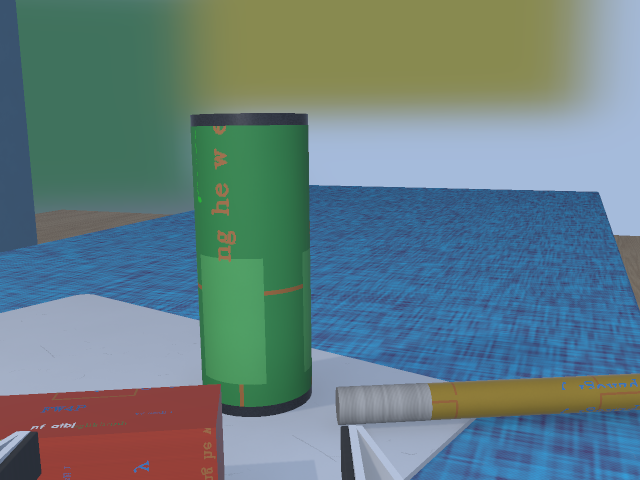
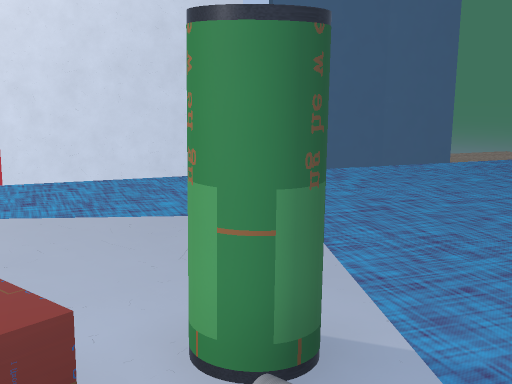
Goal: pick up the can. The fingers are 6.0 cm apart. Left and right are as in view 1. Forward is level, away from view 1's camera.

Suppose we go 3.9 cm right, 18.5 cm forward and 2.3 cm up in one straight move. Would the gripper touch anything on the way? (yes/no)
yes
